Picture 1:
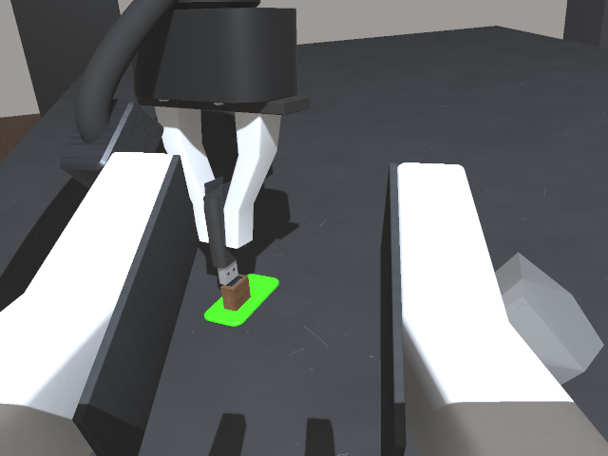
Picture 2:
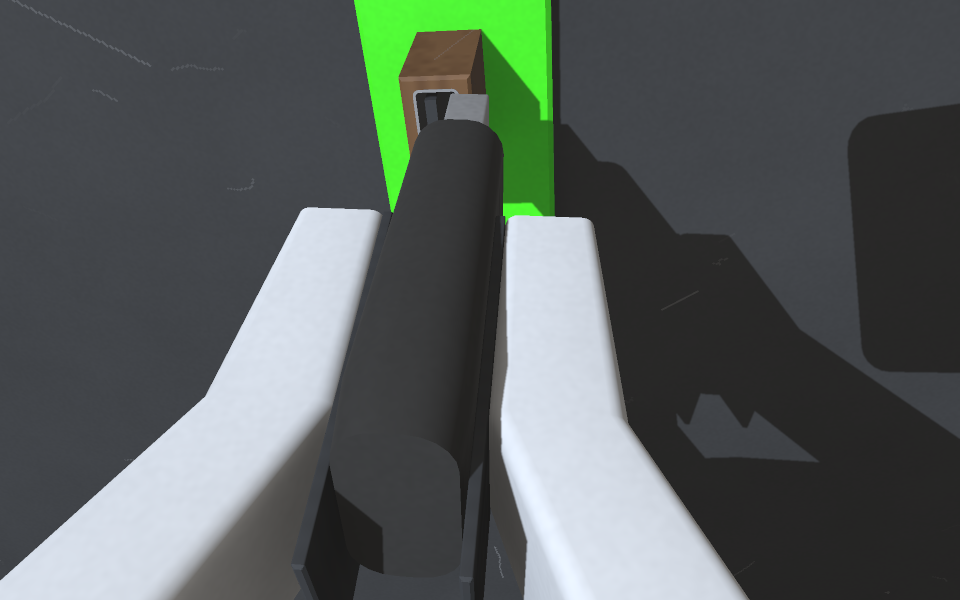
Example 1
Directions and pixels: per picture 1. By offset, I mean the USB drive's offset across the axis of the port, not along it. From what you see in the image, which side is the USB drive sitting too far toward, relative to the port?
The left
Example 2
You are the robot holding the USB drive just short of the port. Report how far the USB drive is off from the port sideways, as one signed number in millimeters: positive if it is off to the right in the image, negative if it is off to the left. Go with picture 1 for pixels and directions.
-2.9 mm
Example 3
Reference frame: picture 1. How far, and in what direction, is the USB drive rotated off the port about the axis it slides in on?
4 degrees clockwise
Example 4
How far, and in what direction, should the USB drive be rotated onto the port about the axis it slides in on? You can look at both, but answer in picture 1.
4 degrees counterclockwise
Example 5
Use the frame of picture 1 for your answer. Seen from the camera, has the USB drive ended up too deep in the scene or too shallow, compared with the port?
Too deep
